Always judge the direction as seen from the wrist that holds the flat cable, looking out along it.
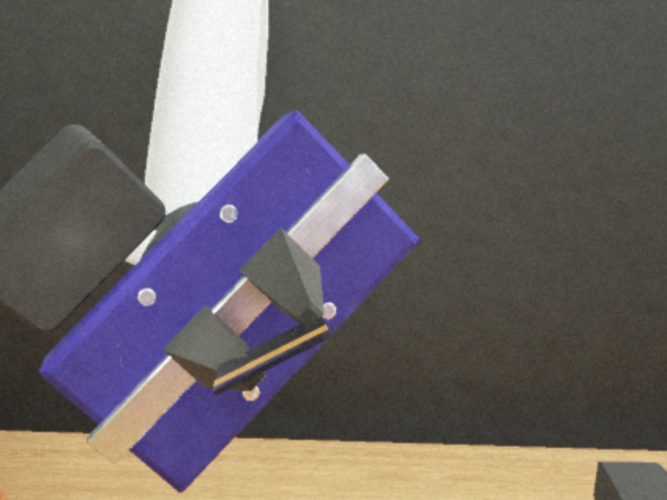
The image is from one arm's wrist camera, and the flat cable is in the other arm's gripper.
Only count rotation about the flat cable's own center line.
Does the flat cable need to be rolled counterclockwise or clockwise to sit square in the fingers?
clockwise
